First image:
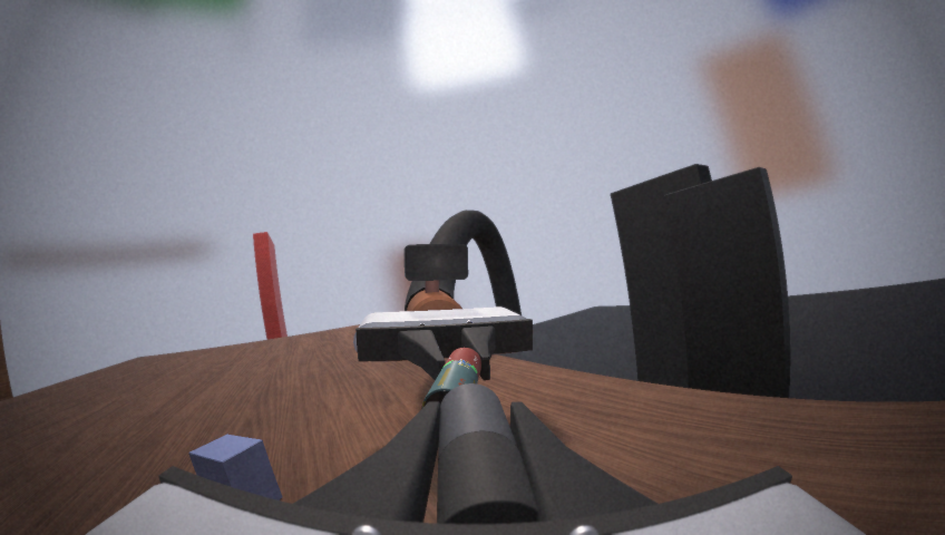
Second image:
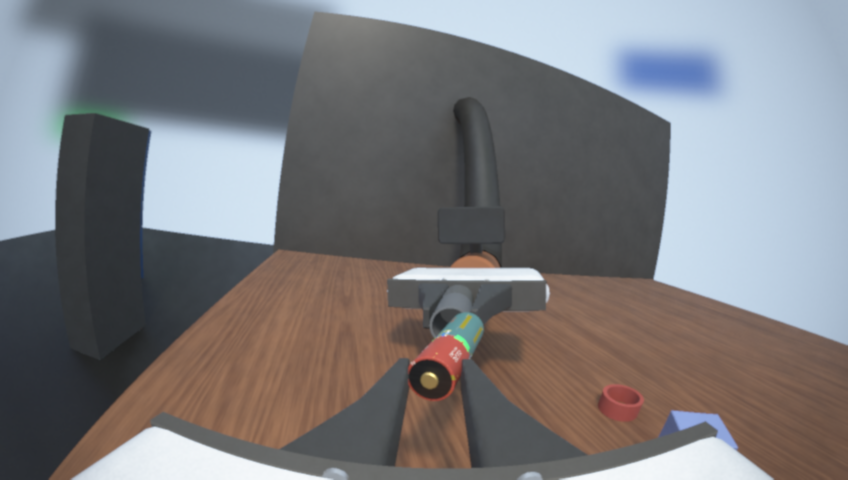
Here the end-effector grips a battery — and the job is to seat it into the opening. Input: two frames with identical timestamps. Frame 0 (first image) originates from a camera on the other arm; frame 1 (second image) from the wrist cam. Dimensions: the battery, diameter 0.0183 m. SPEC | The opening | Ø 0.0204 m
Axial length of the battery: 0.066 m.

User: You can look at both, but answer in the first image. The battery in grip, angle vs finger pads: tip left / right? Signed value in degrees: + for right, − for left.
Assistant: -17
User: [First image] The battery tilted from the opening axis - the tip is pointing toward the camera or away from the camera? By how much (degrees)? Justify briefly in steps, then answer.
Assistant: Tip at (445, 411)
50 mm back along its center line: (461, 371)
If it were straight, that would be at (445, 371)
The difference has a component of 1.1 px away from the camera
At about 1.86 px/mm, that's 1.1 / 1.86 = 0.6 mm
Its back end leans asin(0.6 / 50) = 1° that way, so its tip points toward the camera
=> toward, 1°
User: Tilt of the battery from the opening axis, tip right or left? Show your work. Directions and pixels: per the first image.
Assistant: Tip at (445, 411)
50 mm back along its center line: (461, 371)
If it were straight, that would be at (445, 371)
The difference has a component of 16.0 px right
At about 1.98 px/mm, that's 16.0 / 1.98 = 8.1 mm
Its back end leans asin(8.1 / 50) = 9° that way, so its tip points left
=> left
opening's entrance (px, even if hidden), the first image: (470, 411)
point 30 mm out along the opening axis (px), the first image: (466, 384)
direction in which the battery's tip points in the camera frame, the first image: [-0.08, 0.00, -1.00]
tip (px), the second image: (467, 328)
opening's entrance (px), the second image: (450, 326)
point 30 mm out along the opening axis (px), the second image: (444, 344)
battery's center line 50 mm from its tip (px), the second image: (441, 364)
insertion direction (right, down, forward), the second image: [0.16, -0.01, 0.99]
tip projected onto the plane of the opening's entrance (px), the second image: (467, 327)
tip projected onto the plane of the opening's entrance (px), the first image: (445, 413)
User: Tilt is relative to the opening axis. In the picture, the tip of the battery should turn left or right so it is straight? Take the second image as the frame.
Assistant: left
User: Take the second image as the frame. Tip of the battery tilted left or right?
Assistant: Right
